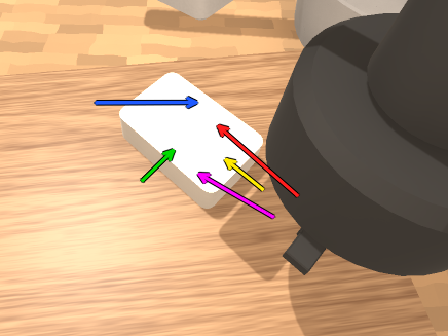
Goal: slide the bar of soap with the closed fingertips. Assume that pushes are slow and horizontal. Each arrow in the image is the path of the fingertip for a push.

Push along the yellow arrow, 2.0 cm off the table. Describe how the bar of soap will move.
It slides along with almost no turn.
